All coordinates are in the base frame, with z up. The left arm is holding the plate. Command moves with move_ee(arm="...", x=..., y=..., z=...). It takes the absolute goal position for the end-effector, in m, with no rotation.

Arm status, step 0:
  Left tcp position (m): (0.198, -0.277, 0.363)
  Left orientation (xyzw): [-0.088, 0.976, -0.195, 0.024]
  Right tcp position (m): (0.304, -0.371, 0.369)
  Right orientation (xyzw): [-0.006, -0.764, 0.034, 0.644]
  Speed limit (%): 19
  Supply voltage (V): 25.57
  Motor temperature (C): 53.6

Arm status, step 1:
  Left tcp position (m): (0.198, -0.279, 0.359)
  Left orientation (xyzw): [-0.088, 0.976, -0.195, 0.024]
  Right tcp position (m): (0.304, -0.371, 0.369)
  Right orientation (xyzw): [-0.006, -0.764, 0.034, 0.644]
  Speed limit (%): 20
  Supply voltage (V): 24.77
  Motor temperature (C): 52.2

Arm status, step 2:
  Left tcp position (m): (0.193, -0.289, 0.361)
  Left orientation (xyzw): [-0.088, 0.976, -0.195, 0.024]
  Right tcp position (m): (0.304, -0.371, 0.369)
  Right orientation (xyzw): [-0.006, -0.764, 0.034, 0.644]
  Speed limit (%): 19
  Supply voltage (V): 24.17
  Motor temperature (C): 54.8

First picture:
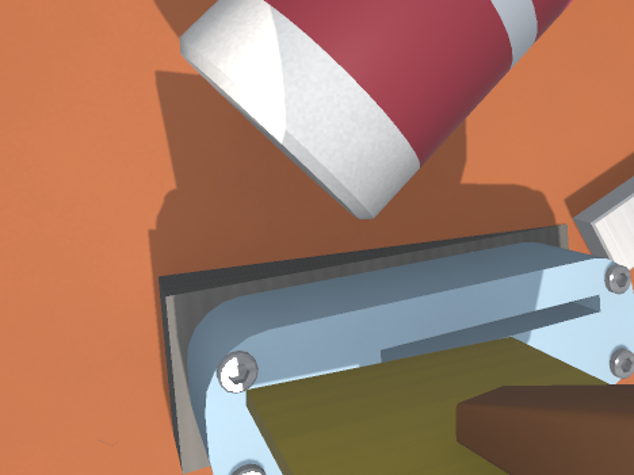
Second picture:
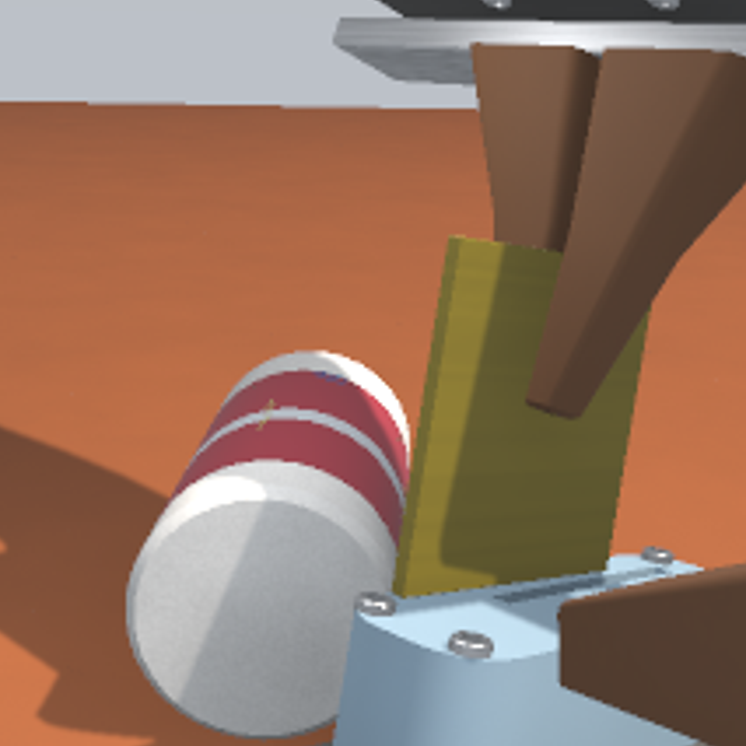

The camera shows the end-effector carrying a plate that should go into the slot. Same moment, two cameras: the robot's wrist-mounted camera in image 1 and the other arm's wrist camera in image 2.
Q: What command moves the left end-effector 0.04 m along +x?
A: move_ee(arm="left", x=0.233, y=-0.289, z=0.361)
